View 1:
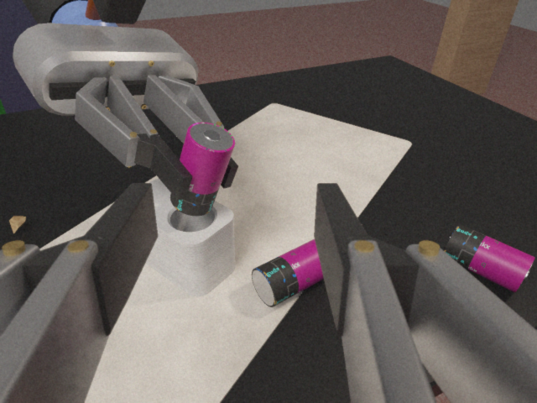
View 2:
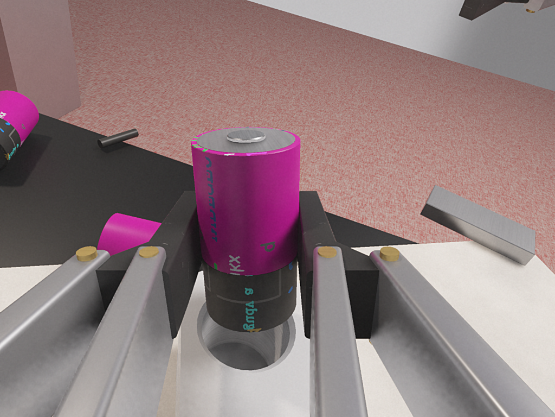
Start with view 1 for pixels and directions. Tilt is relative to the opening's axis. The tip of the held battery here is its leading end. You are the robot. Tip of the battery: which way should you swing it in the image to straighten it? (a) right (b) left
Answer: a
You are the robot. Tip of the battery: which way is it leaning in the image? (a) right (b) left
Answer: b
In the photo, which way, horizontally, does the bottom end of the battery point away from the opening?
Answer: Left
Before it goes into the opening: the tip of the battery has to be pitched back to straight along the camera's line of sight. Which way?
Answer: Toward the lens
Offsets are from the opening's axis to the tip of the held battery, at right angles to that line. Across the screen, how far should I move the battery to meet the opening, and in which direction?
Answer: 0.7 mm to the left
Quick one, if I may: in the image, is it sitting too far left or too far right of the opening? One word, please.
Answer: right
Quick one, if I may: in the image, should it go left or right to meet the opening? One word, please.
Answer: left
